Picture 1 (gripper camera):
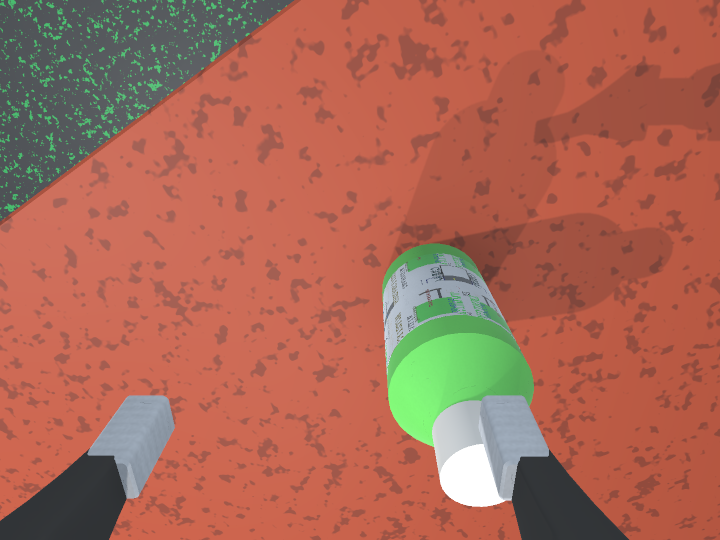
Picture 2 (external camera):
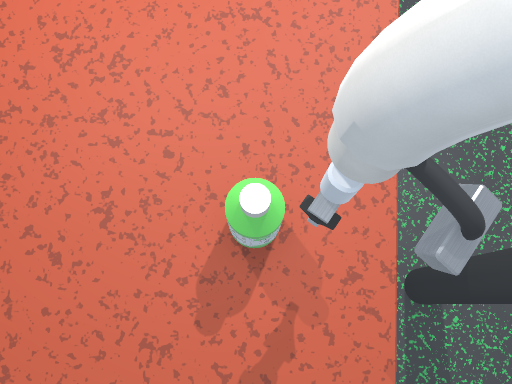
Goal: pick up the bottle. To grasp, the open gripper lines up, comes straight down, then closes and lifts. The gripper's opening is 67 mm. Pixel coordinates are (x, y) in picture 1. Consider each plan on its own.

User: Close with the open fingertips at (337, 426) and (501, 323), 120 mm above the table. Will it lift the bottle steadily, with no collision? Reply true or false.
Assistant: false

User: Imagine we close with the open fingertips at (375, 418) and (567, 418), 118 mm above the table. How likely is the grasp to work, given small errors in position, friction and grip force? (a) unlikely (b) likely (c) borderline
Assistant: c

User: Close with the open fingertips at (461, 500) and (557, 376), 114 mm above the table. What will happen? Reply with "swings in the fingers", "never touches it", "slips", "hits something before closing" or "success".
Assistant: slips

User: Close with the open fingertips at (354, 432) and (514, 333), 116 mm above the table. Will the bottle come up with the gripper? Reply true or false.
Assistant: false

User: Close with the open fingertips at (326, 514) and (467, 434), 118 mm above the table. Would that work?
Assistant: No

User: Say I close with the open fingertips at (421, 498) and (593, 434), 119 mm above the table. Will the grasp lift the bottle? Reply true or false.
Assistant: false

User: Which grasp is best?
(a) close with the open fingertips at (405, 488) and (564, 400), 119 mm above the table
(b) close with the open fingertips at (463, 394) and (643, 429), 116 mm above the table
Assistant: (a)
